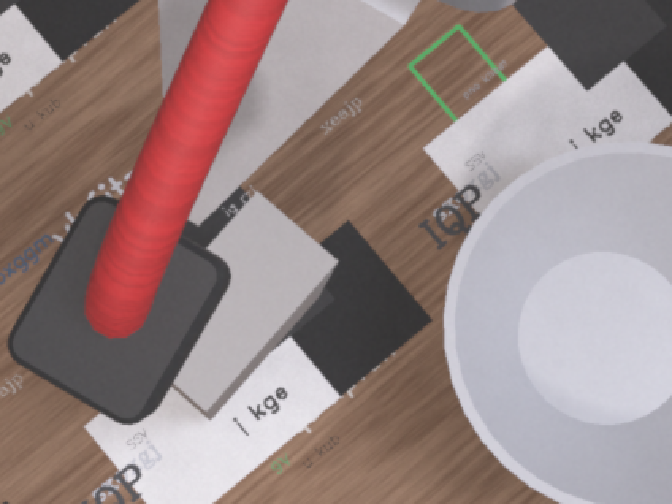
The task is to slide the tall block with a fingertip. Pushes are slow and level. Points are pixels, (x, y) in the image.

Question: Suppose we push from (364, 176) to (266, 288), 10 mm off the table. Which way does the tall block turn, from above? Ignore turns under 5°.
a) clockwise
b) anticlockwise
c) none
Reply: c
